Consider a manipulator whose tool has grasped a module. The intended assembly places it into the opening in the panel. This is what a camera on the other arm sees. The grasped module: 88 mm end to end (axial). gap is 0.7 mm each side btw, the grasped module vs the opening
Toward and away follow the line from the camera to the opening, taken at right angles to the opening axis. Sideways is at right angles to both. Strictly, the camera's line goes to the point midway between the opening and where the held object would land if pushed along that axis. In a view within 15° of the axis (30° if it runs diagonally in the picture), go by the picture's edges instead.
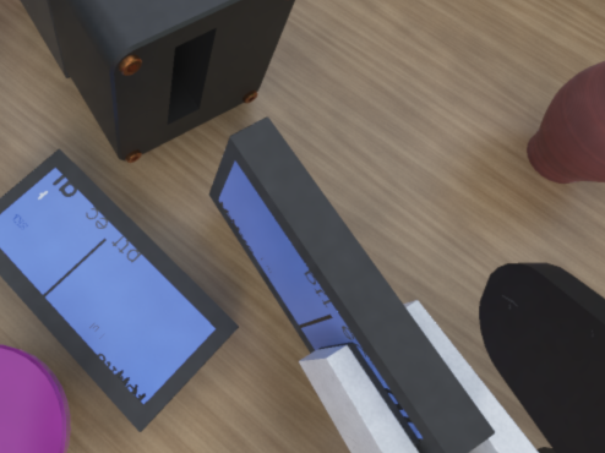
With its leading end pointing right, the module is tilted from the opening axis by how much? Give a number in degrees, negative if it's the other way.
0.0
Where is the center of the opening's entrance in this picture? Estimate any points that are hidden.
(188, 82)
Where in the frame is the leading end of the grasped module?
(234, 159)
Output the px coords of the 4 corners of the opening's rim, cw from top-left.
(175, 47), (216, 27), (199, 109), (167, 125)
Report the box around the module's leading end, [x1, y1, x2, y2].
[208, 115, 267, 193]
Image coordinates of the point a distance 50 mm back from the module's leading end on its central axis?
(331, 304)
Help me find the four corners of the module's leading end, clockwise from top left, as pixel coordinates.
(228, 135), (267, 115), (237, 177), (208, 193)
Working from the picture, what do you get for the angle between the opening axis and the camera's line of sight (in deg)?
65.4 deg
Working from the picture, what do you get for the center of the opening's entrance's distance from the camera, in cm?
16.9 cm
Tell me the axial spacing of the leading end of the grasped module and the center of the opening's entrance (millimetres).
29 mm
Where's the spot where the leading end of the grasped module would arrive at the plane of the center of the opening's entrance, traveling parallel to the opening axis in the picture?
(184, 86)
